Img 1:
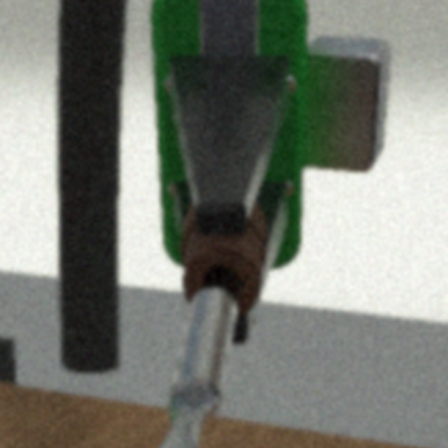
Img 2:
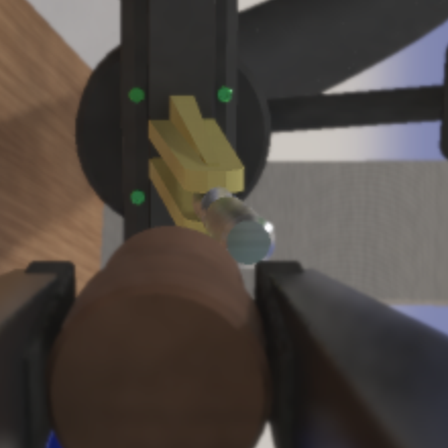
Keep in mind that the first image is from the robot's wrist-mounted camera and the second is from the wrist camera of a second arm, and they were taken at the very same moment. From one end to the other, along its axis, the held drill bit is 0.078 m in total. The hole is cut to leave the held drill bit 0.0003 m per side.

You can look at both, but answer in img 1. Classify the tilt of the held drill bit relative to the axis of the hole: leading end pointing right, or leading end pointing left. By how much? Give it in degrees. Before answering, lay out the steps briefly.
Leading end at [213, 306]
30 mm back along its center line: [197, 385]
If it were straight, that would be at [208, 373]
The difference has a component of 10.2 px left
At about 5.44 px/mm, that's 10.2 / 5.44 = 1.9 mm
Its back end leans asin(1.9 / 30) = 4° that way, so its leading end points right
Final answer: 4° right
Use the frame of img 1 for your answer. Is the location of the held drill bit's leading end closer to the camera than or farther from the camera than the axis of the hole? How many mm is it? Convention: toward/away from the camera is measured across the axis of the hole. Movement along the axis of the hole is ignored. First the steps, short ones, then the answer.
Img 1: leading end at [213, 306], hole at [221, 284]
Img 2: leading end at [248, 242], hole at [171, 298]
Let g be the gap along the axis, d the offset away from img 1's camera, and s the offset to the right in img 1
s ≈ -1.4 mm
In img 1 it looks 4.5 mm out along the axis: 0.38 g + 0.92 d + 0.01 s = 4.5
In img 2 it looks 11.4 mm across the axis (right is positive): -0.97 d - 0.23 s = 11.4
Solving: g = 39.5 mm, d = -11.4 mm
Final answer: 11.4 mm closer
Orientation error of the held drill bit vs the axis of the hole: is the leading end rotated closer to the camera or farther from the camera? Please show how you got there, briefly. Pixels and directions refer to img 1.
If it were straight, the held drill bit would be seen about 24° from end-on
It's seen about 29° from end-on
Its back end leans 29 - 24 = 5° farther from the camera, so its leading end points closer to the camera
Final answer: Closer
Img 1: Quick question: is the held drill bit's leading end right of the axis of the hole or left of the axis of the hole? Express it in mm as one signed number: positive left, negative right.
+1.4
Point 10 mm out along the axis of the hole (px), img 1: [220, 301]
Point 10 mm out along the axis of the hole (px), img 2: [174, 280]
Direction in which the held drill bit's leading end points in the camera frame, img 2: [0.06, 0.21, -0.98]
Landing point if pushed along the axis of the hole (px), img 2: [258, 302]
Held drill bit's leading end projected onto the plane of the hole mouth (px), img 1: [218, 239]
